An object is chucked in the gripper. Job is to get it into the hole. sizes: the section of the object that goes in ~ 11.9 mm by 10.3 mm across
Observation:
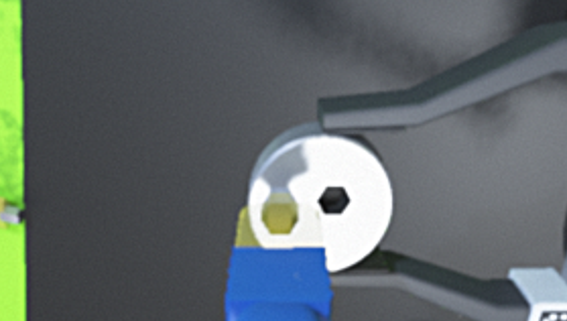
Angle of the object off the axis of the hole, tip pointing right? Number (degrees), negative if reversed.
0

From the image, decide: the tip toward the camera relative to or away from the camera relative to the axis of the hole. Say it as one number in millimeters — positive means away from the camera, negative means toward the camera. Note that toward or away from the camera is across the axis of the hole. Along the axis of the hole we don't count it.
-6

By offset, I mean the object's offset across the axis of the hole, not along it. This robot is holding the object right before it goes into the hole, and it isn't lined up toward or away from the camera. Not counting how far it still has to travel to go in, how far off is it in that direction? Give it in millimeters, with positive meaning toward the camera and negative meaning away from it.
+6 mm

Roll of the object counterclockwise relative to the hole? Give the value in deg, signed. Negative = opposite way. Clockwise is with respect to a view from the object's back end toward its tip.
0

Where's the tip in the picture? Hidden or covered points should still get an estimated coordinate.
(280, 203)

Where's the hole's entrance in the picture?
(334, 201)

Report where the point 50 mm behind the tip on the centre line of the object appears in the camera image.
(279, 278)

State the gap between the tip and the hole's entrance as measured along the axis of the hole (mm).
11 mm

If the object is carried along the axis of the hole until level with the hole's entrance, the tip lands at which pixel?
(280, 190)

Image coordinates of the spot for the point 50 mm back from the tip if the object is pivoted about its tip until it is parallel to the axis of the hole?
(279, 278)

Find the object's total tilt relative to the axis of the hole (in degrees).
0°
